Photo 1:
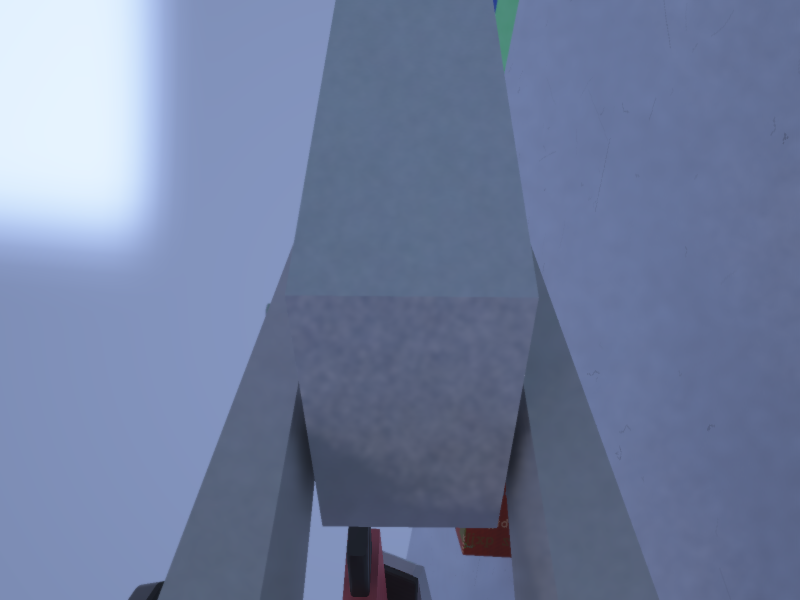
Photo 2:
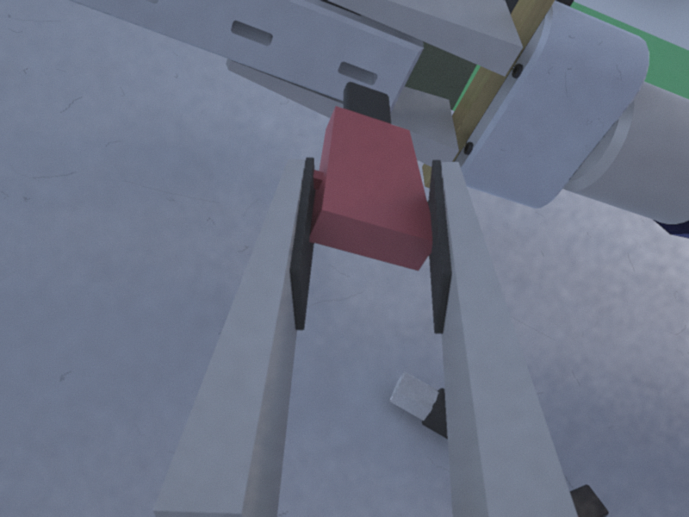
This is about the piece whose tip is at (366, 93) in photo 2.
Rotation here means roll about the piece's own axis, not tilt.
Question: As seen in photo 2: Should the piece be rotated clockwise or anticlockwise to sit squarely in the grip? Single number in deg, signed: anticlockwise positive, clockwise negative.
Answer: 21
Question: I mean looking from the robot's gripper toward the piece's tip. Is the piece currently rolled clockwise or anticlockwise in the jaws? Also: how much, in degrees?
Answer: 21 deg clockwise
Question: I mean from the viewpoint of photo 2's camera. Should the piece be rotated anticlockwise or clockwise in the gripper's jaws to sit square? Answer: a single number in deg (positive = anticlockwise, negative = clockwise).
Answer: 21
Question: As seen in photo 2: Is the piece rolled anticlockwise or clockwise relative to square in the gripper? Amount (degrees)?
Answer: 21 deg clockwise
